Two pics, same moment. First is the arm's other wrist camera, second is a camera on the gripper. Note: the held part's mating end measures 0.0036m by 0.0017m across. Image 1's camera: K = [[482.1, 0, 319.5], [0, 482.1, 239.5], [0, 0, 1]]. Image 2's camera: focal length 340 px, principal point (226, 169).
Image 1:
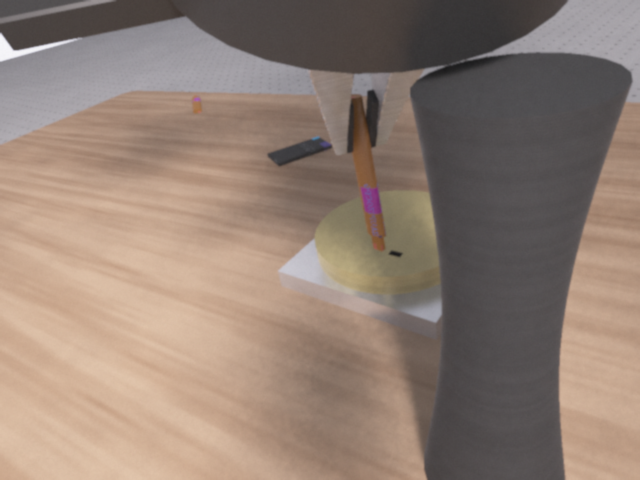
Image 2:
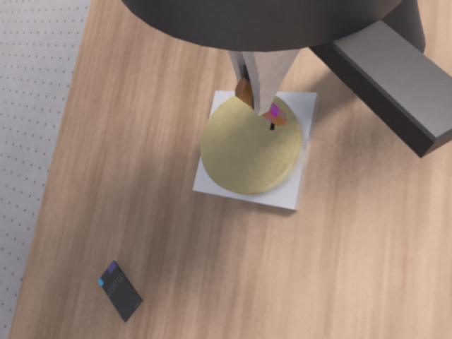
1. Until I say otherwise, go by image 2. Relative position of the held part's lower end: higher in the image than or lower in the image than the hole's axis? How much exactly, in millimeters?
lower, 2.2 mm
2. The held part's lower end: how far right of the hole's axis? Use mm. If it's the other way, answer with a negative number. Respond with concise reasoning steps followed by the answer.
Leading end at (284, 122), hole at (272, 126)
Gap along the axis ≈ 7.8 mm
Pushed straight in, it lands at (289, 127)
Its miss has a component of 16.9 px right
Scale that way ≈ 1.93 px/mm
Offset = 16.9 / 1.93 = 8.8 mm
Answer: 8.8
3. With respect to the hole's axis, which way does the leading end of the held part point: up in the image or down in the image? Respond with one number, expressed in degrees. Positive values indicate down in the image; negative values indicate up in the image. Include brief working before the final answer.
Leading end at (284, 122)
30 mm back along its center line: (259, 102)
If it were straight, that would be at (261, 97)
The difference has a component of 5.0 px down in the image
At about 2.29 px/mm, that's 5.0 / 2.29 = 2.2 mm
Its tail end leans asin(2.2 / 30) = 4° that way, so its leading end points up in the image
Answer: -4
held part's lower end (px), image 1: (379, 248)
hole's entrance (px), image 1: (395, 253)
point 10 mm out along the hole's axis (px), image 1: (393, 228)
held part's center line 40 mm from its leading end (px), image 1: (356, 124)
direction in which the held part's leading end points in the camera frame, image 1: [0.21, 0.85, 0.48]
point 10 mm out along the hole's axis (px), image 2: (265, 119)
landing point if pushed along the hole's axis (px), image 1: (381, 269)
